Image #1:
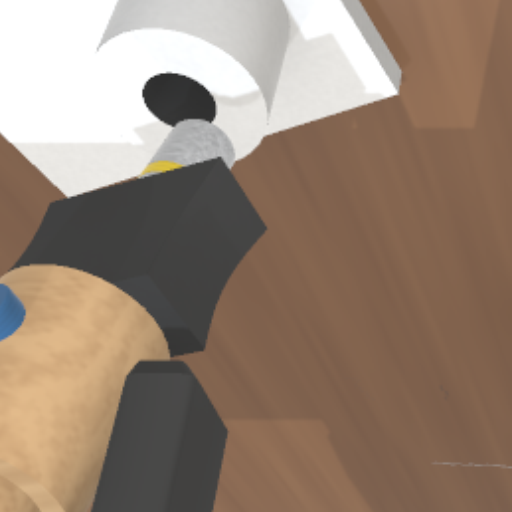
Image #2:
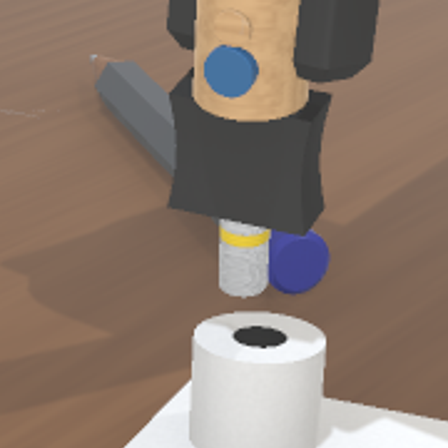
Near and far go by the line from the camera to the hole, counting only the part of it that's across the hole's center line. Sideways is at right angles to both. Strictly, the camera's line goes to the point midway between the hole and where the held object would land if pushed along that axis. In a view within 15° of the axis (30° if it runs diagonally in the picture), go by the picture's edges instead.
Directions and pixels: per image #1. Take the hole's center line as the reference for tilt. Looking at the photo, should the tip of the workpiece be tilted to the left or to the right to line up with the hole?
To the left.

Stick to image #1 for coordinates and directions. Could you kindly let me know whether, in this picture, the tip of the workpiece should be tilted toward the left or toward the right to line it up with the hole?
The tip should be tilted toward the left.

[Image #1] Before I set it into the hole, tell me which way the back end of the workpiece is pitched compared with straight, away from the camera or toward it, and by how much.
Toward the camera by 5°

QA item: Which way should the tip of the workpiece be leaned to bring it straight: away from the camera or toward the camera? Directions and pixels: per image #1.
The tip should be leaned 5° toward the camera.

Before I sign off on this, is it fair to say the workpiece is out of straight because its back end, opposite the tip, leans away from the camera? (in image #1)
No

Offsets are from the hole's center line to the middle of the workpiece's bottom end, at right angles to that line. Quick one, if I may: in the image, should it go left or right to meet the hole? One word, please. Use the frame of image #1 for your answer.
left

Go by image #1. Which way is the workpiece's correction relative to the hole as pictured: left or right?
Left
